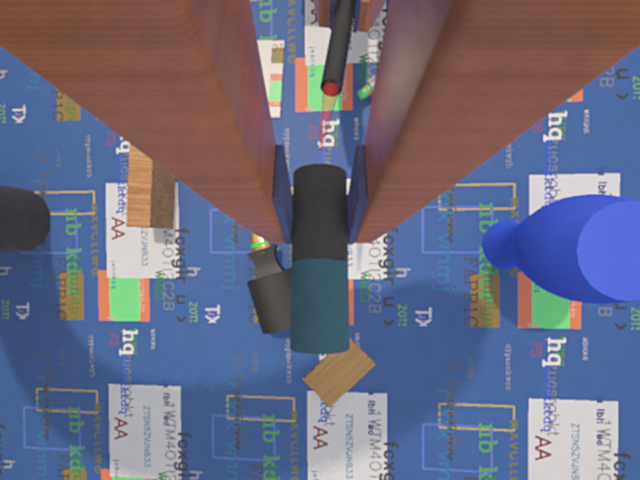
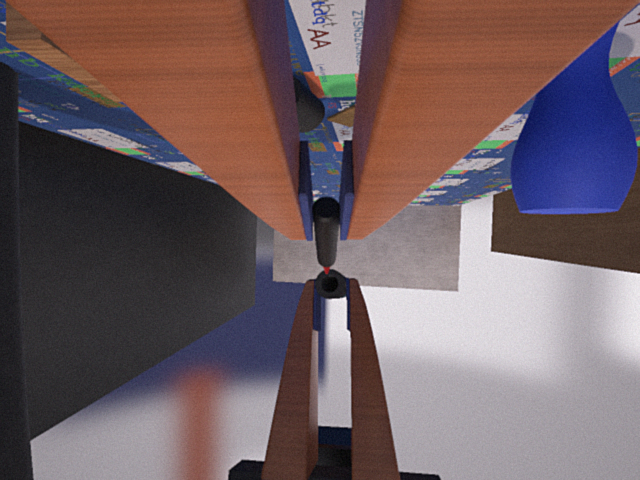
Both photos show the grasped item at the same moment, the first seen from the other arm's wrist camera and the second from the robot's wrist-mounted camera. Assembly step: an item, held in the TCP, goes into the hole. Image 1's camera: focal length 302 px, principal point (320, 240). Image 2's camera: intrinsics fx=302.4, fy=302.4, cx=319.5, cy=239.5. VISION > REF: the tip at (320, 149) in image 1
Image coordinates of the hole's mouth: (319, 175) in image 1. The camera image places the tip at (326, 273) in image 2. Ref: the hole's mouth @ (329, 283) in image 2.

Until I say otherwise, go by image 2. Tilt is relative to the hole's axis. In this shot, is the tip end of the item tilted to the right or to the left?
It's tilted to the left.

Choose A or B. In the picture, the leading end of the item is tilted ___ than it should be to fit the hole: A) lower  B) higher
A

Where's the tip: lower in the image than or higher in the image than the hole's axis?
Higher
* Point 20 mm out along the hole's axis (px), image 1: (319, 122)
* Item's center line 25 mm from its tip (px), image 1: (329, 97)
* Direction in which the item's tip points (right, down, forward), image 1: [-0.15, 0.93, -0.34]
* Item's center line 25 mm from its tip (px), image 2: (326, 261)
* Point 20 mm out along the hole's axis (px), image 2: (324, 282)
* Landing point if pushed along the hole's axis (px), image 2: (329, 274)
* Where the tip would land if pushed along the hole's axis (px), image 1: (320, 181)
